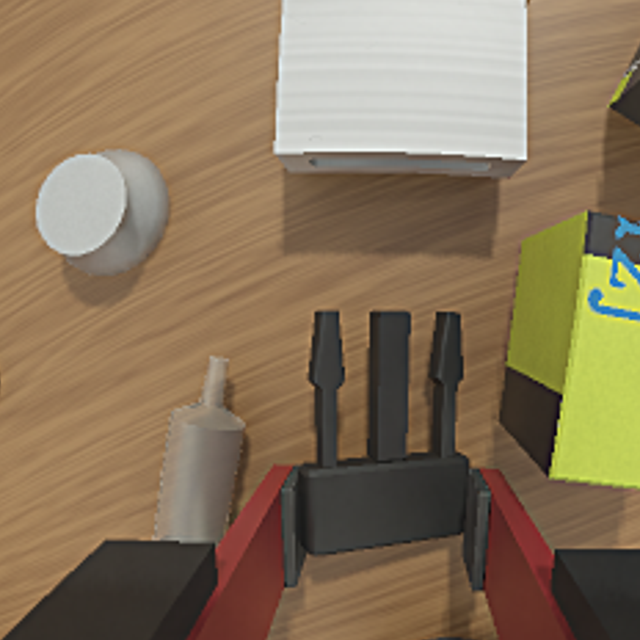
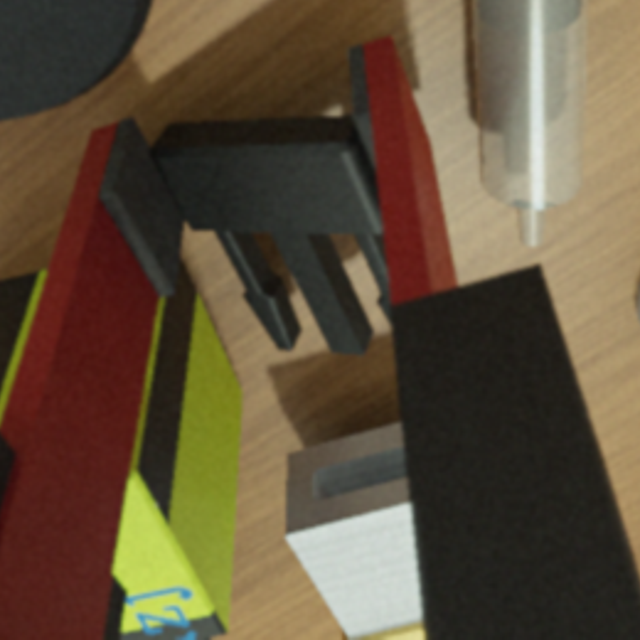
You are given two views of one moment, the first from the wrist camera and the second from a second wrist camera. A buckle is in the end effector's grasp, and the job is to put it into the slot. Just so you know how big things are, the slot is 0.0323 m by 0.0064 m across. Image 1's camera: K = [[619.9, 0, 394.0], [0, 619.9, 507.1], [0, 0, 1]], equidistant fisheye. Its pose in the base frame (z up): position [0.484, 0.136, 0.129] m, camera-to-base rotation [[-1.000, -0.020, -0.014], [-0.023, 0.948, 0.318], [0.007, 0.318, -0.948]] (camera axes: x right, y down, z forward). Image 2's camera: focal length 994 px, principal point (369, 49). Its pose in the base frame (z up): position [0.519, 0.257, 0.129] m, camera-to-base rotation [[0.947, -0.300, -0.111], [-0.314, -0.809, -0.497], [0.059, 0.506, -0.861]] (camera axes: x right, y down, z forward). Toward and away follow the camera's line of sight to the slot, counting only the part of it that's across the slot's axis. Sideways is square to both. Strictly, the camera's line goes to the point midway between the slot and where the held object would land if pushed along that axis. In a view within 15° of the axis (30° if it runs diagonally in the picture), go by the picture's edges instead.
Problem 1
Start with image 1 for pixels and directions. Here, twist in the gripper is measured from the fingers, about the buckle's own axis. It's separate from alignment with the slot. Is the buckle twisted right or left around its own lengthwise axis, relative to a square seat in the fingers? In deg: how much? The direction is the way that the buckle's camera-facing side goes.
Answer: 24 deg right

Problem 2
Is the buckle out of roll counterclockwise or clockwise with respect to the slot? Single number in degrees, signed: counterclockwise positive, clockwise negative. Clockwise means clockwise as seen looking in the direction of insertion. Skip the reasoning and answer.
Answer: -24

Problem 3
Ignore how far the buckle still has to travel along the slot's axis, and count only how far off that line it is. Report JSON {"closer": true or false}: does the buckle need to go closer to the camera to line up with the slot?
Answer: {"closer": true}
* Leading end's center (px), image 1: (390, 310)
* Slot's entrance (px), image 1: (400, 163)
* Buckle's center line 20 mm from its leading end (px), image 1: (387, 415)
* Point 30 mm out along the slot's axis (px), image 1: (396, 323)
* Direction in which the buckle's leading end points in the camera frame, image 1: [0.02, -0.95, -0.32]
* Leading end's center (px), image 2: (354, 344)
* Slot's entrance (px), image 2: (398, 463)
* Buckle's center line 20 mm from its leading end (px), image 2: (312, 258)
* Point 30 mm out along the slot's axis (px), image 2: (343, 351)
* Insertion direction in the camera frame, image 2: [0.31, 0.81, 0.50]
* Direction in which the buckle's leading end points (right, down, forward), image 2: [0.31, 0.81, 0.50]
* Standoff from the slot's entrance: 27.6 mm
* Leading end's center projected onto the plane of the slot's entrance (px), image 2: (403, 445)
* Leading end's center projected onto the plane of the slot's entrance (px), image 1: (393, 166)
